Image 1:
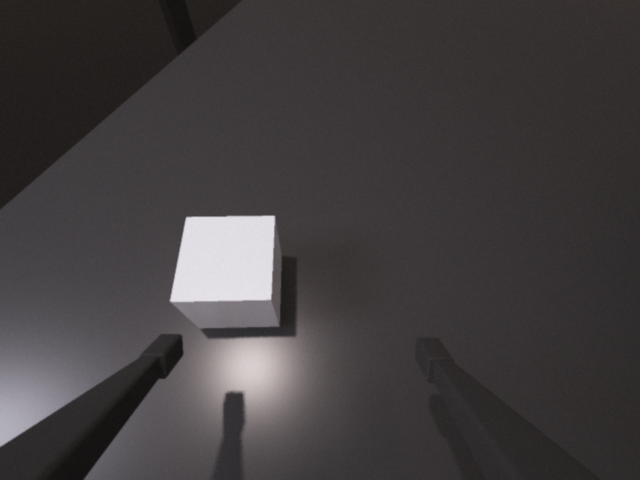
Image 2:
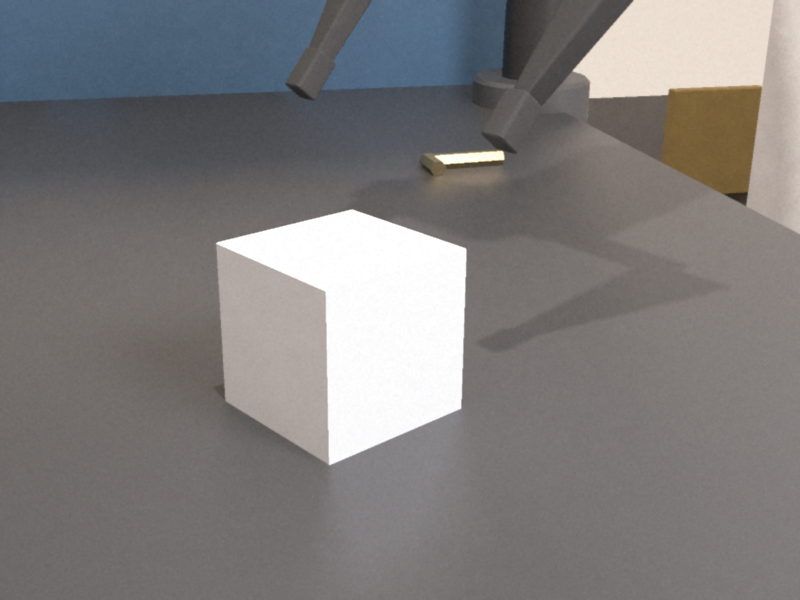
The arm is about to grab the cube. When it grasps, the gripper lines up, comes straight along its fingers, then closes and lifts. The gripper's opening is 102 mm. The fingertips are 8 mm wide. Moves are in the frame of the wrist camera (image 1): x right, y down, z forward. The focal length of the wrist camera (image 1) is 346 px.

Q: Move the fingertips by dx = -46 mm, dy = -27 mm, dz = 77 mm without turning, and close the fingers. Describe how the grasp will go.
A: It's held firmly, and lifts cleanly.

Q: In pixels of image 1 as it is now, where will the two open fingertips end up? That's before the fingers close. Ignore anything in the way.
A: (159, 269) and (314, 271)

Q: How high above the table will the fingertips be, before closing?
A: 25 mm

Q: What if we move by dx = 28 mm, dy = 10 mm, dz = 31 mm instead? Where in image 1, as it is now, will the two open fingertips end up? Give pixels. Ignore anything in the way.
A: (259, 346) and (451, 349)

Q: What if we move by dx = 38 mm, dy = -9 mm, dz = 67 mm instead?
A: (285, 298) and (446, 301)

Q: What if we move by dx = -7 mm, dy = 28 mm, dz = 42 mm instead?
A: (199, 372) and (381, 374)

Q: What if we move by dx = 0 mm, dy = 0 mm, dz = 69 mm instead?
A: (226, 312) and (385, 314)
